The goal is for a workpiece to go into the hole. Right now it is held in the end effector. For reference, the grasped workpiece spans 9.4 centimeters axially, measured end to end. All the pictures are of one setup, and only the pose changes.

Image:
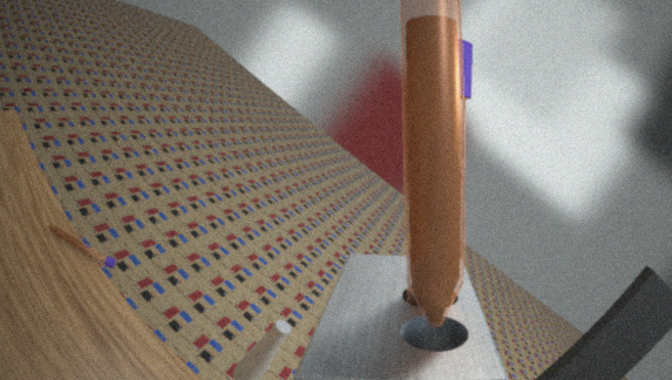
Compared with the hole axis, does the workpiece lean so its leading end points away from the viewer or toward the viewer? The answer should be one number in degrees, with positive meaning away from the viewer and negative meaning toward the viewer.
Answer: -1
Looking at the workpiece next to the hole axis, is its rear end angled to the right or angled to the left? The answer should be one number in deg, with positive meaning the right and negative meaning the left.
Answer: -4
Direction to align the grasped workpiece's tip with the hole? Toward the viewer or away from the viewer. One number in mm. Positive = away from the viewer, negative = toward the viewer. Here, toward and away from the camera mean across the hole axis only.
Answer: -1.5
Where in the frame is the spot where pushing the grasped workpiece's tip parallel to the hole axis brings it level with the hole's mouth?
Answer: (434, 327)
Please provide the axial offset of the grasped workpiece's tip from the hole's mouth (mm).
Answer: 0.8 mm

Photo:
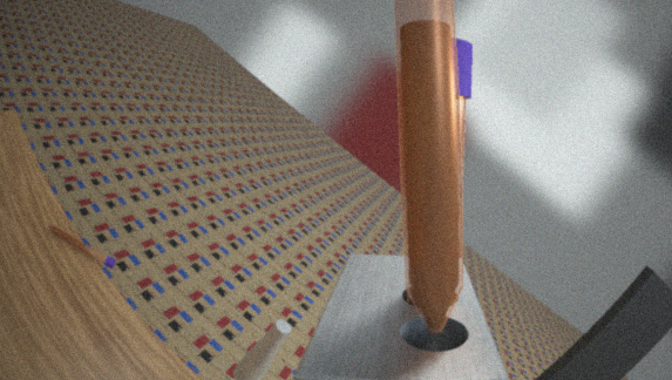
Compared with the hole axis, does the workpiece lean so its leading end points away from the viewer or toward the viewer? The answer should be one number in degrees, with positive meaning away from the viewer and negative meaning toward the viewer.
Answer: -3
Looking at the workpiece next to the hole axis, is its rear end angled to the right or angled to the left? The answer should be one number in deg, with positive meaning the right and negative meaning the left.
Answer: -5
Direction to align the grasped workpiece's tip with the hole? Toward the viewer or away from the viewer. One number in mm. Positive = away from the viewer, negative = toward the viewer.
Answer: -0.3
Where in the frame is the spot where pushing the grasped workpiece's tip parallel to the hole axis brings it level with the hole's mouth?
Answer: (435, 331)
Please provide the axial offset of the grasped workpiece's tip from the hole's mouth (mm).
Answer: 0.3 mm

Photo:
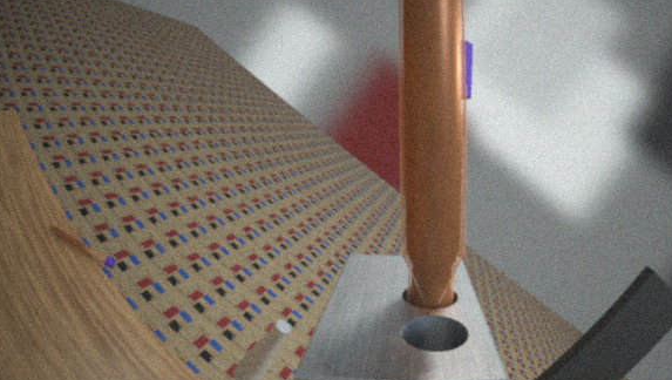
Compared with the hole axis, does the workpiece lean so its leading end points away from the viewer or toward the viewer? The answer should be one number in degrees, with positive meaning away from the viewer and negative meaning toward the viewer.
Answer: 1
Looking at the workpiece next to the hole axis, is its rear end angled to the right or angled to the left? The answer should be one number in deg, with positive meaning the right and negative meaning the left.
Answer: -3
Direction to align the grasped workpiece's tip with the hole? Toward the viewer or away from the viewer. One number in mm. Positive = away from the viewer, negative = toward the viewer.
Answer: 1.4
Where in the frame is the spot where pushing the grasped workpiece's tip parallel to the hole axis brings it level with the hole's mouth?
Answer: (429, 336)
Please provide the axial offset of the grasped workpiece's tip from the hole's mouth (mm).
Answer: 7.0 mm

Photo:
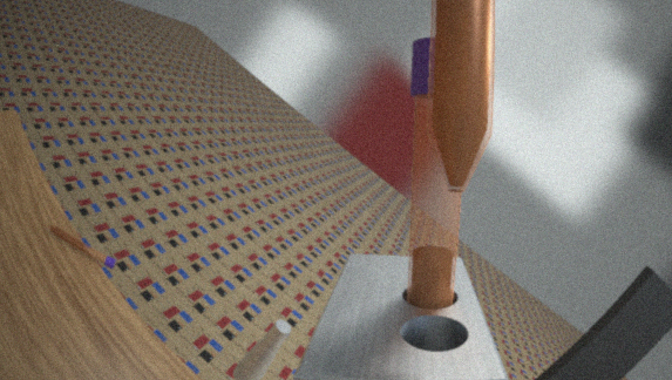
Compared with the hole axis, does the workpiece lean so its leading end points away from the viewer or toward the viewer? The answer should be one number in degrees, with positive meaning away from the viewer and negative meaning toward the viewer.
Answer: 0
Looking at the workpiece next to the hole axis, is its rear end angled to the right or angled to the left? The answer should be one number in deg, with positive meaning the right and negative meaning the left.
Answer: 0
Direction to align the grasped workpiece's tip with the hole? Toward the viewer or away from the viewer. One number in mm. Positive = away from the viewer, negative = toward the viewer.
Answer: 0.7
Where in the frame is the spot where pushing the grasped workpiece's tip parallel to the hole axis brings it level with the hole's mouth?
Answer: (444, 335)
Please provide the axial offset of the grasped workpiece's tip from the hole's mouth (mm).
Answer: 26.0 mm
